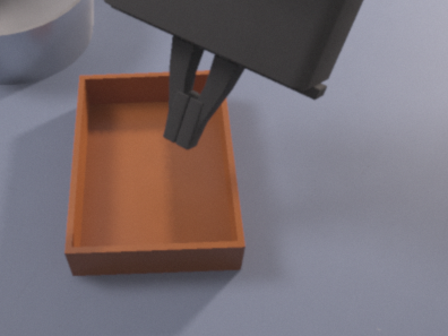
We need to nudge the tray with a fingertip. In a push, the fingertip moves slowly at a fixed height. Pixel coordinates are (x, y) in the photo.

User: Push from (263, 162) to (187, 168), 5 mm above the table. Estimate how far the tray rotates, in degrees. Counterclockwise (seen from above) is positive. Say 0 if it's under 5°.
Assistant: 0
